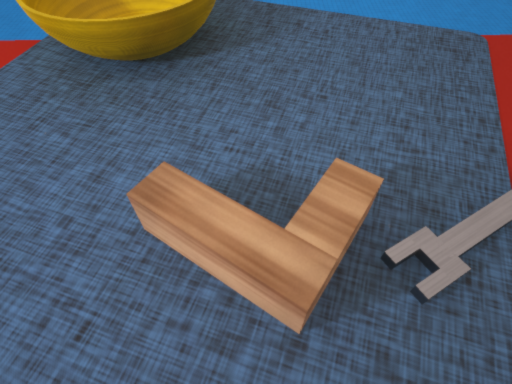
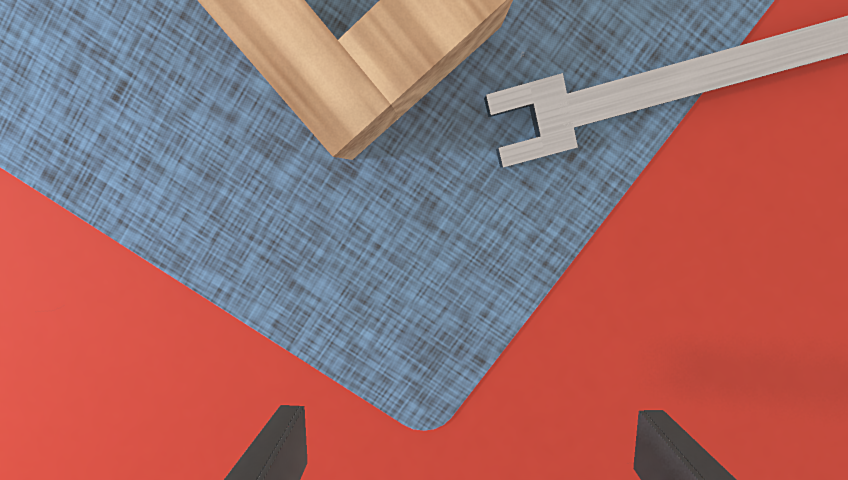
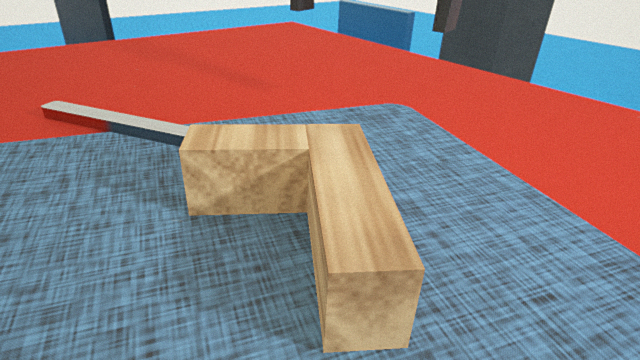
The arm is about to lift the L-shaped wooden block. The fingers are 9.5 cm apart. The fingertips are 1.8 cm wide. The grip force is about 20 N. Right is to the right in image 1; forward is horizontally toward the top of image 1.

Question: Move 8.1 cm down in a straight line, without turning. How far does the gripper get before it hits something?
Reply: About 6.7 cm
